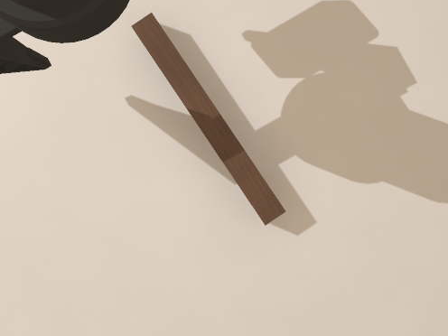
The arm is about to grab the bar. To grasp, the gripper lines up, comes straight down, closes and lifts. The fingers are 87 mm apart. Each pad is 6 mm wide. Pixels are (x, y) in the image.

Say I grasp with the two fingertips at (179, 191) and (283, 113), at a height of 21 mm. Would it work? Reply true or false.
true
